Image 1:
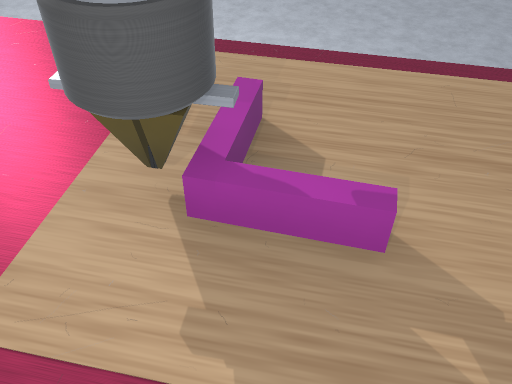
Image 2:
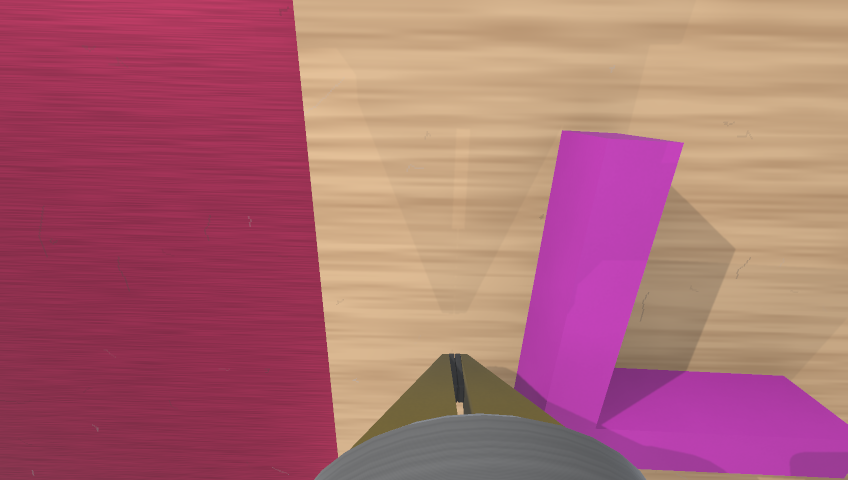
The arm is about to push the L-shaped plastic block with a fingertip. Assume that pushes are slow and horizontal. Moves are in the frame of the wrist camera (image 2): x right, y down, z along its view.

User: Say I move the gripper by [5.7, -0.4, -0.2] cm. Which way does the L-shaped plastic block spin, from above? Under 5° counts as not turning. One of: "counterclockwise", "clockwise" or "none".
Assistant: none
